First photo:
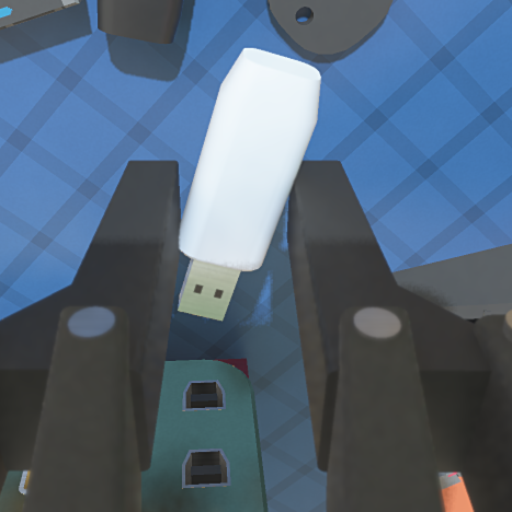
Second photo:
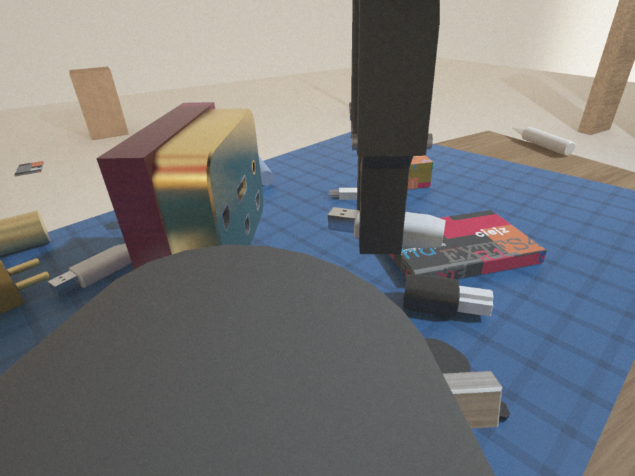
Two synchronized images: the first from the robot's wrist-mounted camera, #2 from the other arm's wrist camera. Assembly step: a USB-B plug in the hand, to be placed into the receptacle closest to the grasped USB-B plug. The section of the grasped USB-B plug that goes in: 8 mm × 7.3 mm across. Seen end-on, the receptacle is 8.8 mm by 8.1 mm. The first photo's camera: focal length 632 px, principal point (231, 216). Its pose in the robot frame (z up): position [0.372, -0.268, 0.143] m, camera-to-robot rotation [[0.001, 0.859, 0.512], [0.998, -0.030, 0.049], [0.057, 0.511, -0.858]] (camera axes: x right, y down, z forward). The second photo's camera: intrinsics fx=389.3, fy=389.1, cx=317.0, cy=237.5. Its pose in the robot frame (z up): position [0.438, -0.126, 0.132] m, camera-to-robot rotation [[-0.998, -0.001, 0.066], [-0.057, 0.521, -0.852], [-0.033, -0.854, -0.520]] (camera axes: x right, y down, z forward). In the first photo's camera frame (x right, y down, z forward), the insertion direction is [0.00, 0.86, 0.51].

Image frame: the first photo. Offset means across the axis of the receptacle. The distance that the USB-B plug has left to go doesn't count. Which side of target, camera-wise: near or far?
Far.
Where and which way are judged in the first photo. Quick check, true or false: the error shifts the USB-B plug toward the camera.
False
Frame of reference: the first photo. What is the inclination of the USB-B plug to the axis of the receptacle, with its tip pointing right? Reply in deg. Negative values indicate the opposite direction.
-16.3
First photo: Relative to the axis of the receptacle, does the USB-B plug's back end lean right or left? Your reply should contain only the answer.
right
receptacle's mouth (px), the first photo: (205, 467)
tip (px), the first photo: (200, 303)
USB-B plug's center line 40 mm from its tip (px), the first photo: (270, 96)
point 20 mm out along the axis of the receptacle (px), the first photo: (203, 400)
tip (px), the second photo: (330, 218)
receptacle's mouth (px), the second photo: (226, 217)
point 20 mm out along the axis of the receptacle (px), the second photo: (273, 217)
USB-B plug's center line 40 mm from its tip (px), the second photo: (429, 232)
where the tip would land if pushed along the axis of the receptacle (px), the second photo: (226, 219)
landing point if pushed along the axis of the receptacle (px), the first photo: (206, 464)
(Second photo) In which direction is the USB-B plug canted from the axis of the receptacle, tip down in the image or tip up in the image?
up
